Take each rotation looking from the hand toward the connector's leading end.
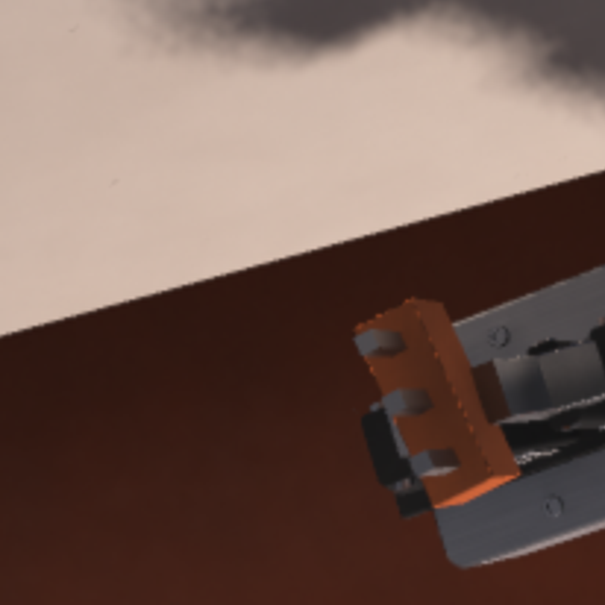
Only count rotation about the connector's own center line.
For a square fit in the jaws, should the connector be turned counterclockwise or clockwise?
counterclockwise

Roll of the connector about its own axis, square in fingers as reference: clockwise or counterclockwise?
clockwise
